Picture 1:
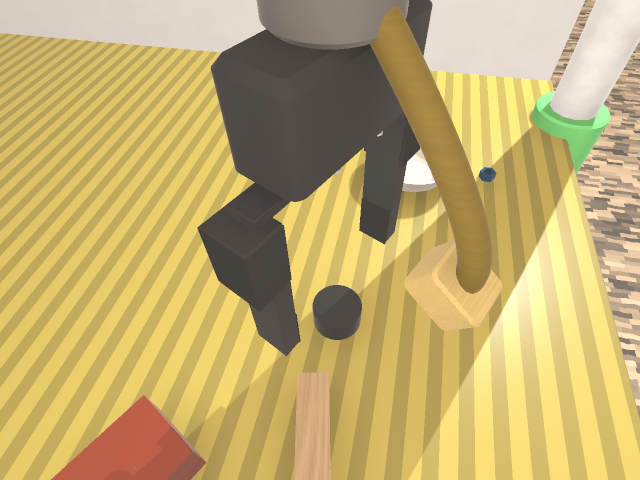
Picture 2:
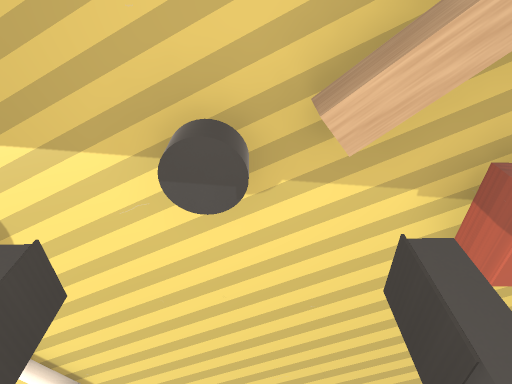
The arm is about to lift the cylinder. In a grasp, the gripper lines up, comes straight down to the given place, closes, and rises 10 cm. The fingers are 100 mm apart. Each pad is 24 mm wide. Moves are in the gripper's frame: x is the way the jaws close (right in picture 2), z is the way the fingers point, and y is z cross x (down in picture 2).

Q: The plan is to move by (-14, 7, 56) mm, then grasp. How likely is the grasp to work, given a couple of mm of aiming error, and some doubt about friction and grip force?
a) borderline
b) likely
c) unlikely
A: c

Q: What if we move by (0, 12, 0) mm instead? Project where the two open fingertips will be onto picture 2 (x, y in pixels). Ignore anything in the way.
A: (68, 296) and (382, 291)

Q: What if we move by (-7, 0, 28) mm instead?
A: (75, 213) and (345, 209)

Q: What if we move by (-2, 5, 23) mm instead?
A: (85, 231) and (359, 227)

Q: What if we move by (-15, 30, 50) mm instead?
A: (99, 235) and (307, 232)
